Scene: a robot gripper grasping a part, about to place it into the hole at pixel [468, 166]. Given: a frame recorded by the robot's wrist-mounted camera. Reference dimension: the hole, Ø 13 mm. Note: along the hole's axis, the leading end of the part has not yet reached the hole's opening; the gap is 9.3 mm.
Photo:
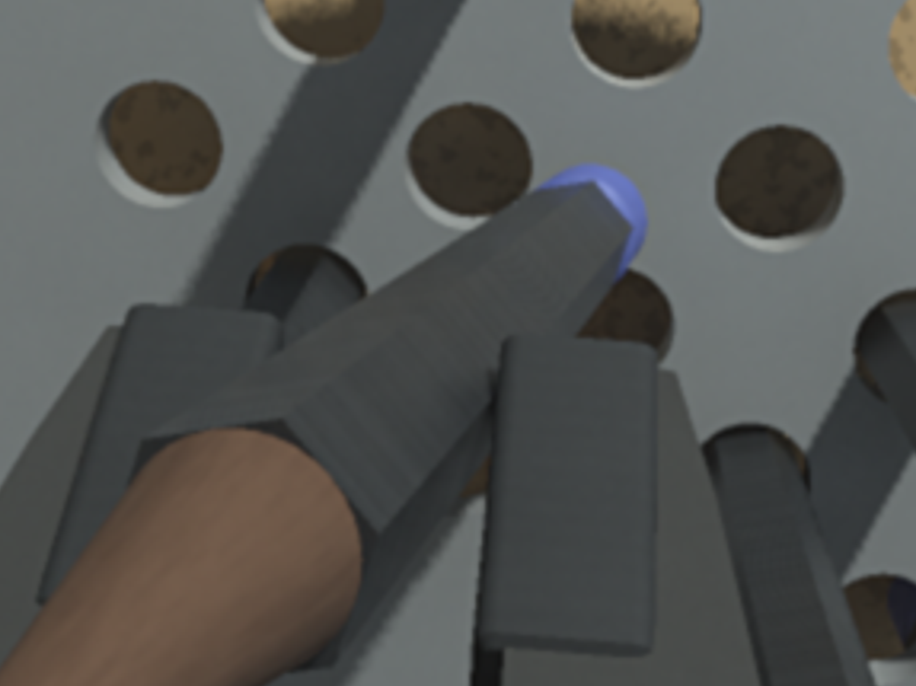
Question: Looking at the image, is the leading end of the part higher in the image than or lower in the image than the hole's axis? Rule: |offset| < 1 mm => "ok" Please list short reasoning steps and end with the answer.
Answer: Leading end at [591, 220], hole at [468, 166]
Gap along the axis ≈ 9.3 mm
Pushed straight in, it lands at [590, 200]
Its miss has a component of 33.3 px toward the bottom of the picture
Scale that way ≈ 9.76 px/mm
Offset = 33.3 / 9.76 = 3.4 mm
=> lower
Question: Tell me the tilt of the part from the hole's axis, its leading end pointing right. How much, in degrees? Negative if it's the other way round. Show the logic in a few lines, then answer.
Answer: Leading end at [591, 220]
50 mm back along its center line: [497, 308]
If it were straight, that would be at [598, 380]
The difference has a component of 100.9 px left
At about 14.91 px/mm, that's 100.9 / 14.91 = 6.8 mm
Its tail end leans asin(6.8 / 50) = 8° that way, so its leading end points right
=> 8
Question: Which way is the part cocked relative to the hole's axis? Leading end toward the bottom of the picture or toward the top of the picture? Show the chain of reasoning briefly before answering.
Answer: Leading end at [591, 220]
50 mm back along its center line: [497, 308]
If it were straight, that would be at [598, 380]
The difference has a component of 68.6 px toward the top of the picture
At about 14.3 px/mm, that's 68.6 / 14.3 = 4.8 mm
Its tail end leans asin(4.8 / 50) = 6° that way, so its leading end points toward the bottom of the picture
=> down
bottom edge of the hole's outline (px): [468, 229]
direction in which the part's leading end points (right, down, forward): [0.16, -0.13, 0.98]
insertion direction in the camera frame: [0.03, -0.23, 0.97]
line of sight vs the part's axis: 10°
